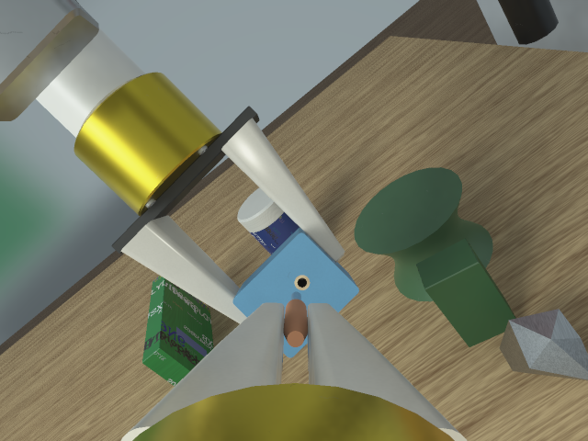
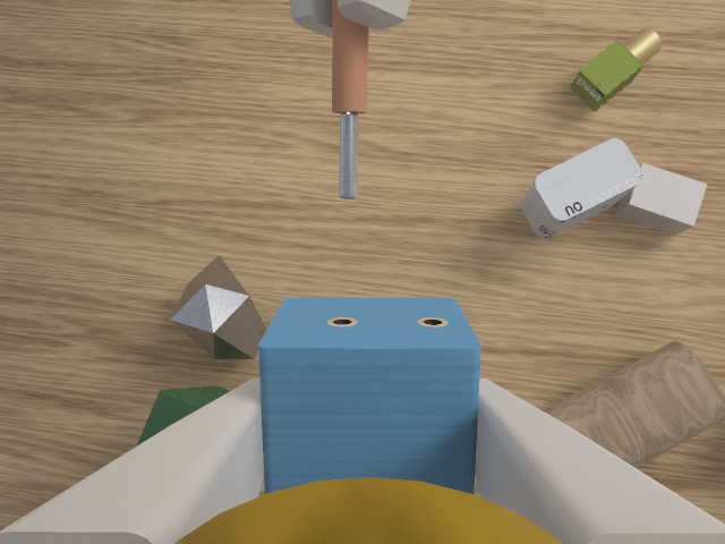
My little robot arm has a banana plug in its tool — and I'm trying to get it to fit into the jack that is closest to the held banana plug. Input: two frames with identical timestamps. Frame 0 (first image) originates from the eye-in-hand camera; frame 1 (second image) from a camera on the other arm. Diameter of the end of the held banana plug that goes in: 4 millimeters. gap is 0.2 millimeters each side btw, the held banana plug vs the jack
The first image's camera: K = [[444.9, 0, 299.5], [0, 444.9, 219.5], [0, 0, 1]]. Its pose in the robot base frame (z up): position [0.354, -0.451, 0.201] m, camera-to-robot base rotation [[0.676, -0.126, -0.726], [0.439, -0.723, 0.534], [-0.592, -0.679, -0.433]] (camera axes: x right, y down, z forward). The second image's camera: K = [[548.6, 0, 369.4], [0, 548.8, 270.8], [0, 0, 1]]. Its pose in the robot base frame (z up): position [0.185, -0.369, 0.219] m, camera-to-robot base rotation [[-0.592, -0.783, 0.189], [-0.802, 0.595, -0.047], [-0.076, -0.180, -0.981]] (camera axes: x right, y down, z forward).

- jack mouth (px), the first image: x=302, y=282
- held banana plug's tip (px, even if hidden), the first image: x=296, y=296
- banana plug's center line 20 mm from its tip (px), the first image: x=296, y=310
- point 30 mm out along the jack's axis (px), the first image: x=303, y=298
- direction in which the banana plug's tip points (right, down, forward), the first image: [0.00, -0.08, 1.00]
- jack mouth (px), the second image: x=342, y=322
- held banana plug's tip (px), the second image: x=348, y=198
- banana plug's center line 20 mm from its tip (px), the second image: x=349, y=102
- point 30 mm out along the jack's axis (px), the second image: x=341, y=191
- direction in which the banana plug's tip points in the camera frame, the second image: [-0.02, 0.98, 0.20]
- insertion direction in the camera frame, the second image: [0.00, 0.98, 0.22]
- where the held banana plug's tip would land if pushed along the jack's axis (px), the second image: x=349, y=324
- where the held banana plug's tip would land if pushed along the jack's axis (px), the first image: x=296, y=282
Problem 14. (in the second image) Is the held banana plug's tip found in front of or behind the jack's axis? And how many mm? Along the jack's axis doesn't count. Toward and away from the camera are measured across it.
in front, 2.1 mm
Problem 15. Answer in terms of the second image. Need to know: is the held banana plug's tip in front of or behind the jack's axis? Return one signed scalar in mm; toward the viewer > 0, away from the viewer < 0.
+2.1
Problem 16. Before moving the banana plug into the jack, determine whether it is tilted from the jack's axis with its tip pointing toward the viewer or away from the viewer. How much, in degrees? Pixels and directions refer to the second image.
toward, 1°
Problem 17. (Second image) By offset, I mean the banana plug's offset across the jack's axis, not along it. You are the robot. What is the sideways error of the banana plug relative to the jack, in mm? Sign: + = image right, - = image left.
+1.6 mm
